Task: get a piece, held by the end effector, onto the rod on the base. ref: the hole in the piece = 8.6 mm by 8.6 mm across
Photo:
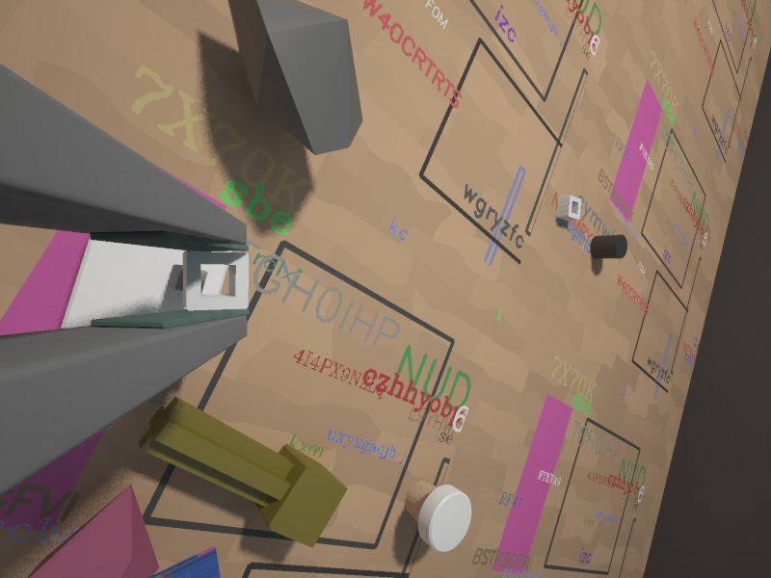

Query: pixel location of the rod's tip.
(192, 280)

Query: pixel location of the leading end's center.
(212, 278)

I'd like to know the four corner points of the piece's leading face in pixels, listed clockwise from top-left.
(182, 250), (240, 253), (240, 304), (182, 306)

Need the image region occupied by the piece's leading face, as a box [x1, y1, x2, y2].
[182, 250, 240, 306]

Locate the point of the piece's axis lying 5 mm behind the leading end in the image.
(215, 279)

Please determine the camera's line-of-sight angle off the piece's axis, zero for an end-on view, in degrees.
9.1°

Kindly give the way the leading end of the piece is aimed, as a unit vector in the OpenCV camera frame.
[-0.53, -0.08, 0.85]

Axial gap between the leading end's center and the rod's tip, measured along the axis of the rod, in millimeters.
Hard to tell from nearly end-on: probably 3 to 17 mm. A look from the side would help.

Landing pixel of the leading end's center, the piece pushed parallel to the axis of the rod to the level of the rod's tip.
(204, 277)

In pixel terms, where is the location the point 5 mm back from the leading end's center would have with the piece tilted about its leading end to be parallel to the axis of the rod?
(217, 279)

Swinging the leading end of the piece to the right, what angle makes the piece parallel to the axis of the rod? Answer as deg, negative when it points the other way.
-3.7

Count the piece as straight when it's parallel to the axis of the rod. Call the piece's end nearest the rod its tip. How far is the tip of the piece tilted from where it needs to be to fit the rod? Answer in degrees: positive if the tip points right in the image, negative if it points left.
+3.7°

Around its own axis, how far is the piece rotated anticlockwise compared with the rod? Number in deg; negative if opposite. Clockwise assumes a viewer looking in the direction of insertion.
+15.1

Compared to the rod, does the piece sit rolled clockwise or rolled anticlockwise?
anticlockwise

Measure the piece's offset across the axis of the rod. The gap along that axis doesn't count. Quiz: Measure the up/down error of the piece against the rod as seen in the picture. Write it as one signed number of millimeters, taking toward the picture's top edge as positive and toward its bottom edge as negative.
+0.8 mm

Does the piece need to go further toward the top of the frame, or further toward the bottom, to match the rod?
Further toward the bottom
